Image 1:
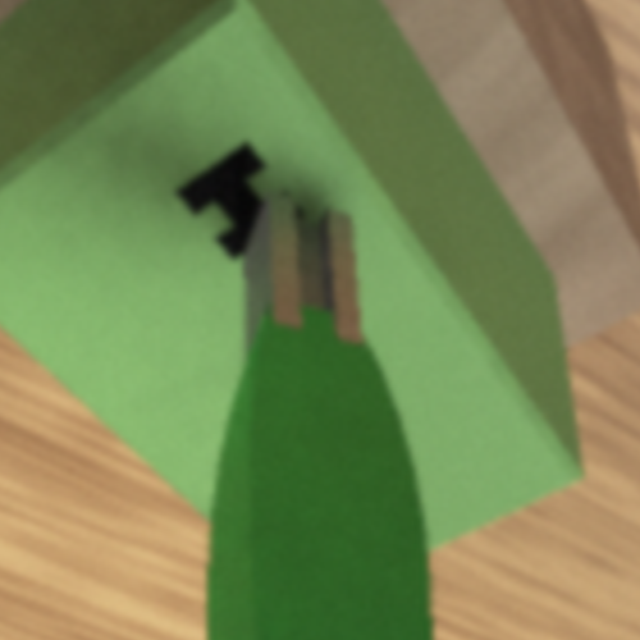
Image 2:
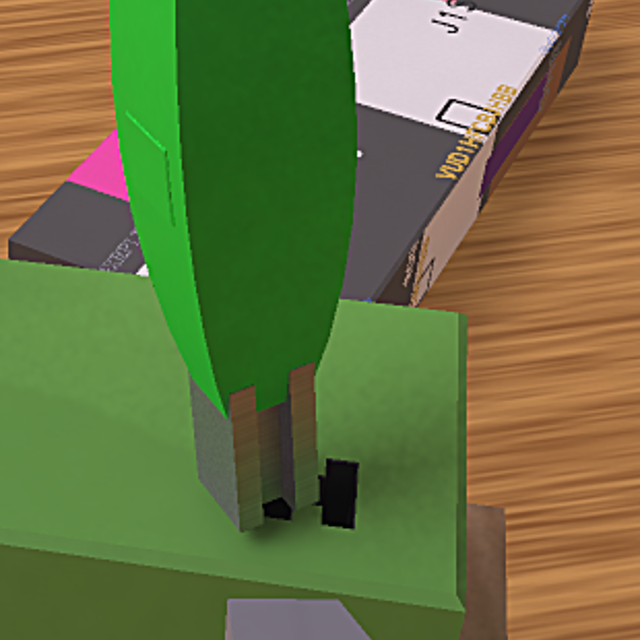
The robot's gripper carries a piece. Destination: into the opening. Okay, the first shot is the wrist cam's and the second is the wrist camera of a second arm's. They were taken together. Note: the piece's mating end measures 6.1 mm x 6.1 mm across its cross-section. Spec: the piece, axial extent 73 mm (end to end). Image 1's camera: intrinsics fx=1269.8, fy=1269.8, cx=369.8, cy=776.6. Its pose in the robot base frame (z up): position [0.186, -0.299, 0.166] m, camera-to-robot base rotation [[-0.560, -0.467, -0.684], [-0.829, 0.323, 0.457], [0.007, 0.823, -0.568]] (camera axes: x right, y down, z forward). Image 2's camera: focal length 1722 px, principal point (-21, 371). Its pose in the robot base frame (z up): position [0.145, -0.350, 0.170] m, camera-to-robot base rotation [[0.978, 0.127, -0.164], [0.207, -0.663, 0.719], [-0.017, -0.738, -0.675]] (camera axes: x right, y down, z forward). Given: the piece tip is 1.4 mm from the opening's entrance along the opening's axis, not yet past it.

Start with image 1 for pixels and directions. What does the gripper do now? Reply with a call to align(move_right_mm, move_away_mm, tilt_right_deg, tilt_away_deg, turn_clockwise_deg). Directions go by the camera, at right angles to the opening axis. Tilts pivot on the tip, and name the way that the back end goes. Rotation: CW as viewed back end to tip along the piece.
align(-4.1, -1.1, -4, -7, 34)

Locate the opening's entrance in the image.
(239, 203)

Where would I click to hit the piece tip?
(296, 235)

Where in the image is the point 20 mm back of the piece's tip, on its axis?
(308, 452)

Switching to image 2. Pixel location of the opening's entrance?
(309, 488)

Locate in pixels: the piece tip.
(258, 492)

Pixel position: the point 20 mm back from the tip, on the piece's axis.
(242, 260)

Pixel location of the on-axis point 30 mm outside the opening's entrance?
(366, 136)

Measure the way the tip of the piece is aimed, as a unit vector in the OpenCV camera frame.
[0.15, 0.77, 0.63]

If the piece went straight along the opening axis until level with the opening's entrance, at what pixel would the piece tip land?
(256, 506)

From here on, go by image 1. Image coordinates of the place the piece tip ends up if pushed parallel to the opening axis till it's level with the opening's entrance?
(297, 223)
